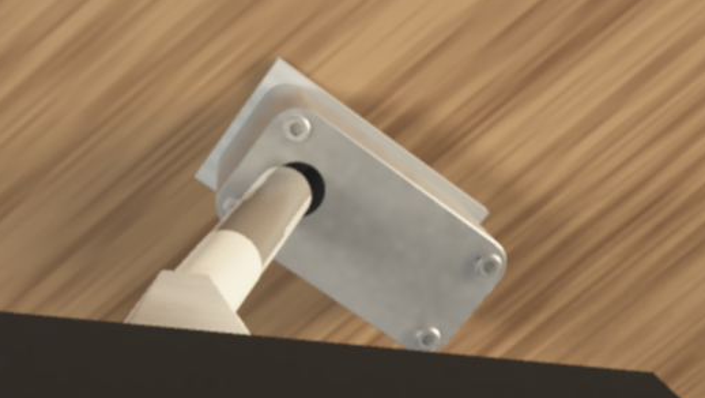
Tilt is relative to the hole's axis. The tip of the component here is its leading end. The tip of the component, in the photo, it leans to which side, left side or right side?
right

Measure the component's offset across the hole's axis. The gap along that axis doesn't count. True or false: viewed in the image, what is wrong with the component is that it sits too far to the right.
False

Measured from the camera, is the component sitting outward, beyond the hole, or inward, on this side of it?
Inward
